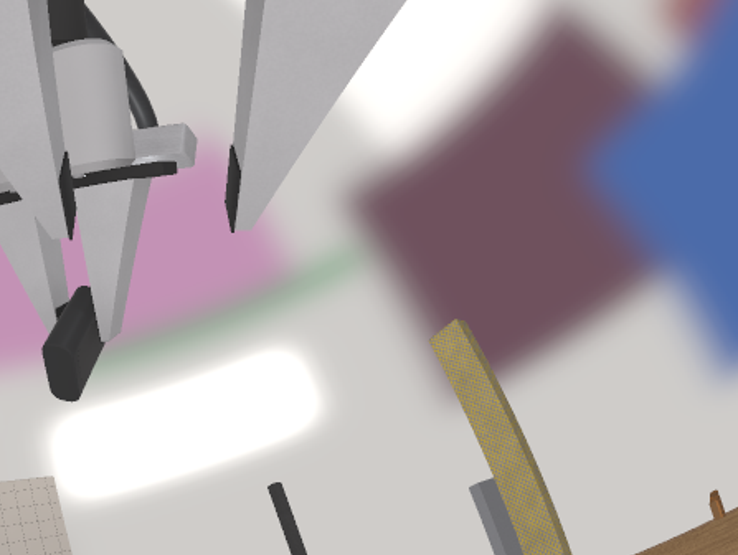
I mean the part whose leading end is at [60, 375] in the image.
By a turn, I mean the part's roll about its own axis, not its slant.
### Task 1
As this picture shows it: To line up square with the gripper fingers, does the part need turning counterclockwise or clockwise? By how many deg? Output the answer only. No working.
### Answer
counterclockwise, 17°
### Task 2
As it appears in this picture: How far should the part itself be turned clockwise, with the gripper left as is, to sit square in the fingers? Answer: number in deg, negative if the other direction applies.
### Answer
-17
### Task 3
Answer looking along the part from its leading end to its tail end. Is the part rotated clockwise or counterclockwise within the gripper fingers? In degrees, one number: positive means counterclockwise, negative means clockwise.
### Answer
-17
